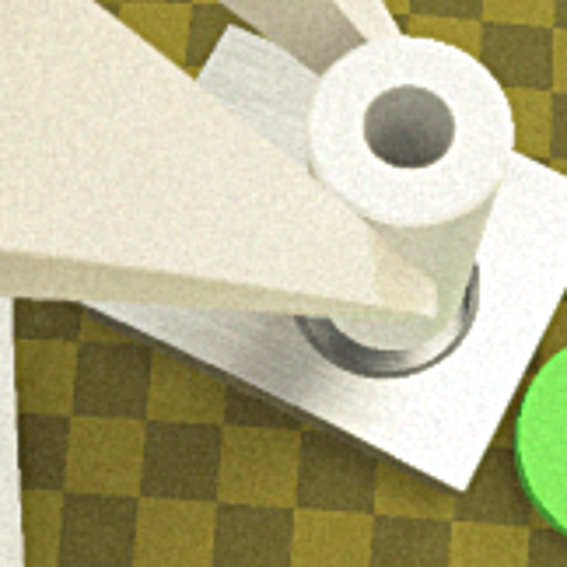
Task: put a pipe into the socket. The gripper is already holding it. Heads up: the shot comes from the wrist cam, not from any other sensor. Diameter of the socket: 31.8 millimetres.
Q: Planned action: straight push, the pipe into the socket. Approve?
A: Yes. It's lined up and straight, so slide it straight in.
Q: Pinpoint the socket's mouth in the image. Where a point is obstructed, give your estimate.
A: [385, 285]
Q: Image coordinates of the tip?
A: [391, 279]
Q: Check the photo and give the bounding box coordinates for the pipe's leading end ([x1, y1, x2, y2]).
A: [318, 211, 464, 350]
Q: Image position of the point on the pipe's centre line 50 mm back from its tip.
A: [401, 188]
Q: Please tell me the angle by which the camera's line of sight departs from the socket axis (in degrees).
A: 16 degrees
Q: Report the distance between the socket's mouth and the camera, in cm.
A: 24.1 cm
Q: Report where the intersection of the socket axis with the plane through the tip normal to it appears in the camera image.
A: [385, 283]
